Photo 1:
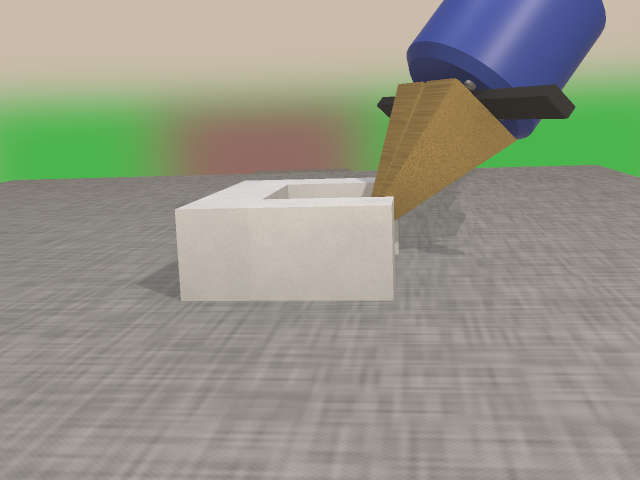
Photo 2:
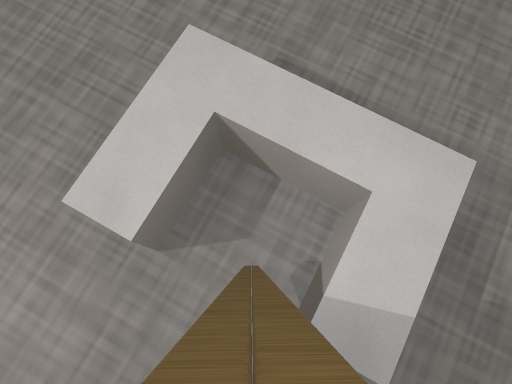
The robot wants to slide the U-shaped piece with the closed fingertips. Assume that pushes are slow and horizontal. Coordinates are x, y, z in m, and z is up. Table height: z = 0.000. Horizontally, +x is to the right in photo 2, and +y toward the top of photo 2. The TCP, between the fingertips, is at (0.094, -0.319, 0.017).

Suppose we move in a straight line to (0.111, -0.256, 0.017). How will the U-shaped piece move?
It slides along with almost no turn.

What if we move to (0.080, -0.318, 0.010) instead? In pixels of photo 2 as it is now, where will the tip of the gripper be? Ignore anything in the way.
(212, 270)

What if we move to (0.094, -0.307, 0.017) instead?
(251, 237)

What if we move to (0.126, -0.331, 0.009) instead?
(343, 308)
